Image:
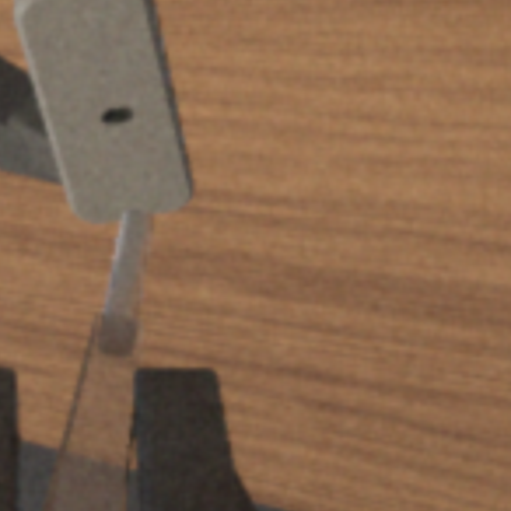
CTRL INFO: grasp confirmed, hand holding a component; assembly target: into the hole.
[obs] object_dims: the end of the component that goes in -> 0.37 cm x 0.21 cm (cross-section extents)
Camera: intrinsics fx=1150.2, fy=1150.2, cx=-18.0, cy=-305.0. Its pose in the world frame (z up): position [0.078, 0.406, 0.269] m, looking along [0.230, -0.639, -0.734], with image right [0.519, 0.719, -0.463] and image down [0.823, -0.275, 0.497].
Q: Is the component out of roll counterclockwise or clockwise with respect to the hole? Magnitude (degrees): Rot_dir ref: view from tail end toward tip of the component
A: Unclear from this view: somewhere between 38° clockwise and 3° clockwise. A closer look or another angle would help.

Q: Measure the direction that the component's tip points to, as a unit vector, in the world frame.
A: [0.07, -0.30, -0.95]

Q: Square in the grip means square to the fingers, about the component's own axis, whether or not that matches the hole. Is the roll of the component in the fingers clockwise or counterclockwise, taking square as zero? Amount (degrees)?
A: Hard to tell from this view: somewhere between 13° clockwise and 22° counterclockwise. I'd look again from closer, or from another side.

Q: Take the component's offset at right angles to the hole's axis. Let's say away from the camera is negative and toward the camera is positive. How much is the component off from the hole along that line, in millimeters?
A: -5.4 mm

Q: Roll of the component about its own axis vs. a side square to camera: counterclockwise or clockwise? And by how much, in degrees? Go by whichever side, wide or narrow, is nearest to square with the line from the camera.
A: Unclear from this view: somewhere between 9° clockwise and 25° counterclockwise. I'd look again from closer, or from another side.

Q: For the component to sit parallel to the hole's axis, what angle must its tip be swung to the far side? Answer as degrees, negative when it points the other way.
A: -5

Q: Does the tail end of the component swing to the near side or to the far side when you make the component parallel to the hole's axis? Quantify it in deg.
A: far side, 5°

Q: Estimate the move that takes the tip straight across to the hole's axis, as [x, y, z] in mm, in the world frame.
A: [-5.3, 1.4, -0.2]

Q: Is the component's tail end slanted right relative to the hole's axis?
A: no
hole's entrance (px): (117, 115)
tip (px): (138, 218)
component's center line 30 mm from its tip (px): (93, 467)
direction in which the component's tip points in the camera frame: [0.26, -0.33, 0.91]
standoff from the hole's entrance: 10.3 mm
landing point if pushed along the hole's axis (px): (128, 149)
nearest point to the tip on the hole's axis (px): (126, 182)
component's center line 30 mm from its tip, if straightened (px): (178, 489)
